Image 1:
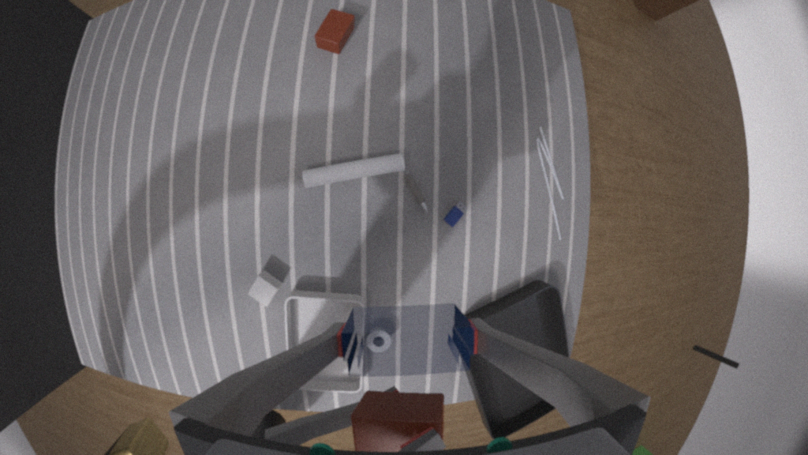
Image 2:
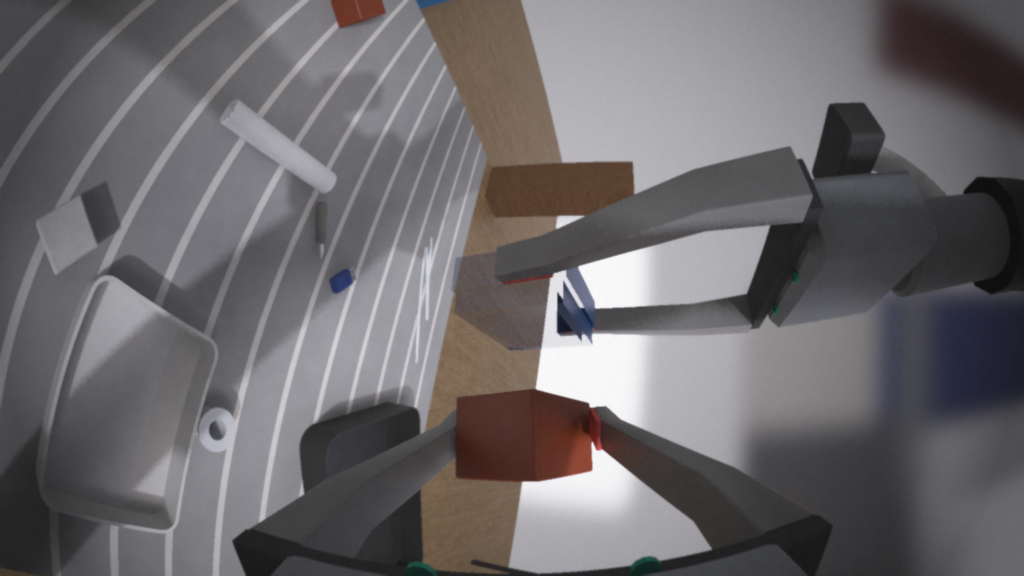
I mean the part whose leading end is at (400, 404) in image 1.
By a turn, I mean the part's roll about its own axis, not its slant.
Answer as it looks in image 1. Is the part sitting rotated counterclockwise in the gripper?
no
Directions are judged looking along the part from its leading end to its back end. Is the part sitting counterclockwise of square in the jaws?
no
